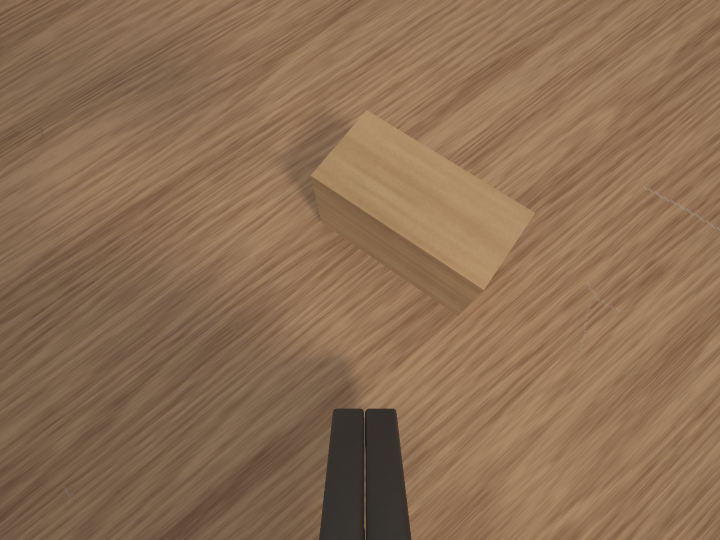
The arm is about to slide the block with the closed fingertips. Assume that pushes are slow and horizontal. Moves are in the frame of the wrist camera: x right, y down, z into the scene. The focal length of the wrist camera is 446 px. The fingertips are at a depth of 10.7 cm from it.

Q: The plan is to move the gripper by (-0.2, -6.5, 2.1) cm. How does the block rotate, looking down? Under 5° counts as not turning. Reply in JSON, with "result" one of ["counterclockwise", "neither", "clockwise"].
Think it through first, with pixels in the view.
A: The push goes from (364, 446) to (358, 188).
In the view, it goes mostly up.
The center of mass is at (414, 218). Projected to the push's height, it's at (416, 213).
The push's line passes left of the center of mass.
Pushing up, left of the center of mass, turns it clockwise.
Answer: {"result": "clockwise"}
